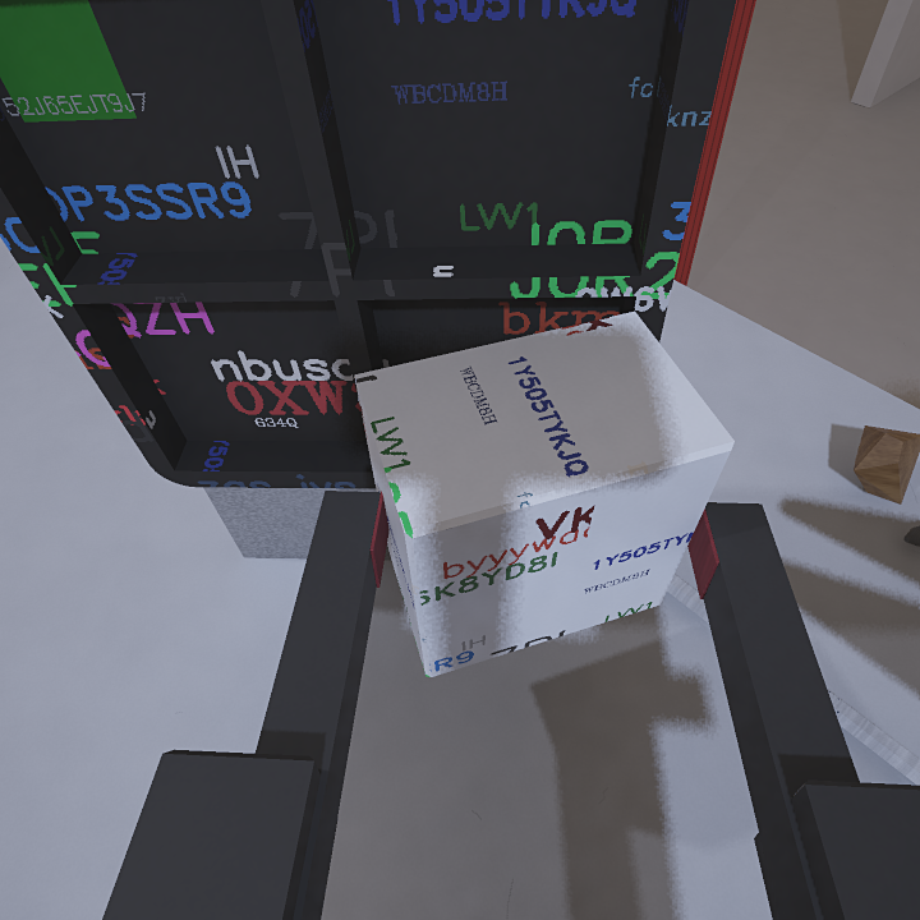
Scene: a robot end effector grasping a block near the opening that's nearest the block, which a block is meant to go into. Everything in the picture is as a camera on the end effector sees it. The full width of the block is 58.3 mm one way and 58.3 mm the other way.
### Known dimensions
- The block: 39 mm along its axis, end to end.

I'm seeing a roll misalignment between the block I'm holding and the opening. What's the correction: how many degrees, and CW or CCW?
2° CCW
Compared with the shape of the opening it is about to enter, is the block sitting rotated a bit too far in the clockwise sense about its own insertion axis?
Yes
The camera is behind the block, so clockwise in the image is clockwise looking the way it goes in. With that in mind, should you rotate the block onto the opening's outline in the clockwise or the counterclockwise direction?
Rotate it in the counterclockwise direction.
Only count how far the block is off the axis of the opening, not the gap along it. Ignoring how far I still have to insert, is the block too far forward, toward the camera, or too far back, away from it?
It's too far forward.
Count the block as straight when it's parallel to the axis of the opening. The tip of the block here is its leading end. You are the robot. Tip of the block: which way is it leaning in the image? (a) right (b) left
b
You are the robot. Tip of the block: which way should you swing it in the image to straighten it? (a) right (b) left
a
